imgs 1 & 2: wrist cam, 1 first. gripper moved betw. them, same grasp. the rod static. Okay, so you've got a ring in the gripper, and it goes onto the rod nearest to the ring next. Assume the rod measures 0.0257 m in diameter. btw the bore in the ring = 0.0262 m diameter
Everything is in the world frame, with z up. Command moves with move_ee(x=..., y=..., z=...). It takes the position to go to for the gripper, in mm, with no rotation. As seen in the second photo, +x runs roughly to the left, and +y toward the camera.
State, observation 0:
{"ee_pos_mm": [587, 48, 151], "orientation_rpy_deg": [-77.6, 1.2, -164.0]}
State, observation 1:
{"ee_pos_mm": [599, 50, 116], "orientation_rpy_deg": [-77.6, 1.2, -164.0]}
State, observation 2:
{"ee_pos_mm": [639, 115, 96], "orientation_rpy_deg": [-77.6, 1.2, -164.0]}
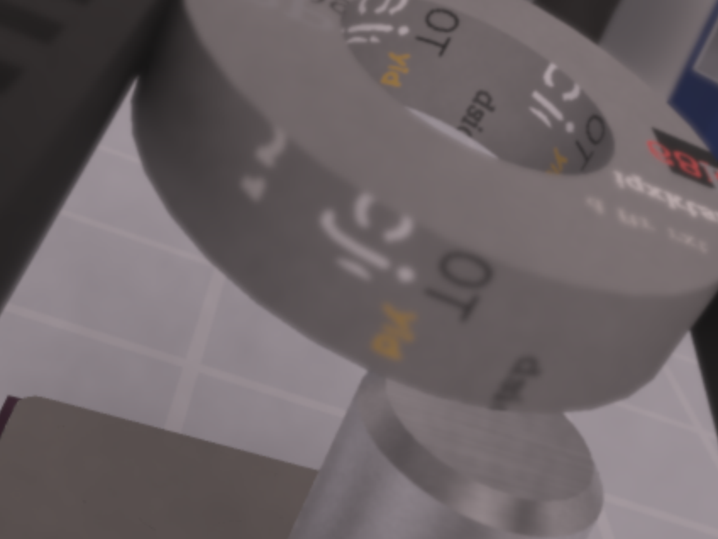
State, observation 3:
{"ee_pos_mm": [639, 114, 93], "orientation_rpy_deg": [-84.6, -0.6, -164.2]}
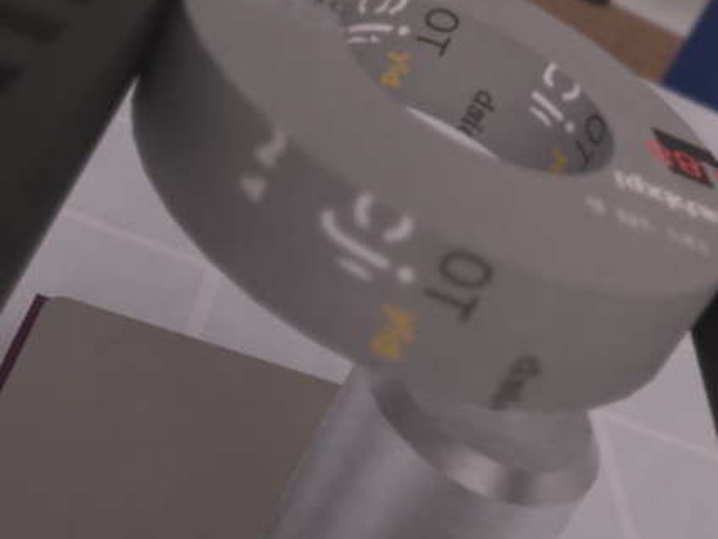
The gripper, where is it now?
[639, 114, 93]
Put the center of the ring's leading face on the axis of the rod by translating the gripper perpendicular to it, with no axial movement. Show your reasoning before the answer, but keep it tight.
Now at [639, 114, 93]
Move by [-15, -4, 0]
x: 639 - 15 = 624
y: 114 - 4 = 110
z: 93 + 0 = 93
Answer: move_ee(x=624, y=110, z=93)
